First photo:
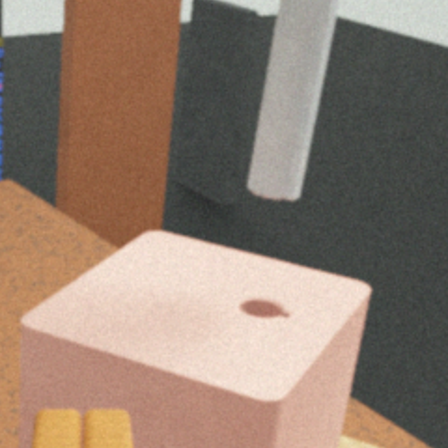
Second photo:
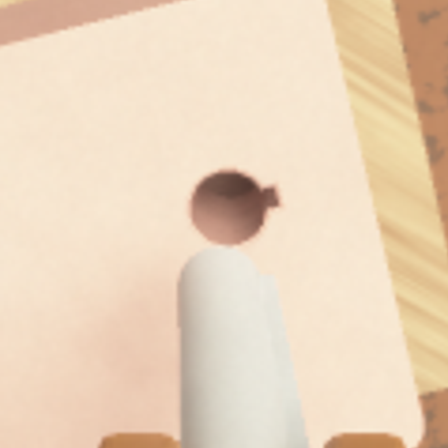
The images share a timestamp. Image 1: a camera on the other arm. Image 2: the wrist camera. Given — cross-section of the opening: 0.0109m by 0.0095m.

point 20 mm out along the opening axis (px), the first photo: (274, 219)
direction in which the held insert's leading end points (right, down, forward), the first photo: [-0.08, 0.85, 0.52]
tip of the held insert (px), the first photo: (270, 190)

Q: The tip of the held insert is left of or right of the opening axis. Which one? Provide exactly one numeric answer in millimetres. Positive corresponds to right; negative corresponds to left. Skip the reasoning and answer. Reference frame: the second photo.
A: -0.6

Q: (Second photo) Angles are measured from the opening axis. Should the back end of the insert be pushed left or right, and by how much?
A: Left, 2°

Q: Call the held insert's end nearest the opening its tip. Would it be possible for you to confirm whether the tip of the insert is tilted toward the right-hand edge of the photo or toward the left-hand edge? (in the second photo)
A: It is tilted toward the left-hand edge.
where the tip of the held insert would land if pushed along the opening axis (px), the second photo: (223, 226)
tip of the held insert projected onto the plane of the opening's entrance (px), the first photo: (253, 308)

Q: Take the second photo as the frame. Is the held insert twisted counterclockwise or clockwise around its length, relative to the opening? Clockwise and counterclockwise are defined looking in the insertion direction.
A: clockwise

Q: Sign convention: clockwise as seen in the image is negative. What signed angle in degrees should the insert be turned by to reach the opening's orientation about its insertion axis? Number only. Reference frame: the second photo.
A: 14
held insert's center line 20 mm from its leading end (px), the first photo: (288, 91)
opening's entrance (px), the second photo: (228, 209)
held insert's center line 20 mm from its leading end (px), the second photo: (224, 340)
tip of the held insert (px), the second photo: (219, 285)
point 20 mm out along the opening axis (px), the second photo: (225, 252)

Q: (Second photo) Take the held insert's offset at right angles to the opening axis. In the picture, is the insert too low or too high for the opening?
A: It's too low in the picture.

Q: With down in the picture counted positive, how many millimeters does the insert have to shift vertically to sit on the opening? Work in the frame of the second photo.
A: -2.1 mm
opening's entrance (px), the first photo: (261, 307)

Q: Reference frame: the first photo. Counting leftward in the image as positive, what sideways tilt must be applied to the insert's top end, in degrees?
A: 2°
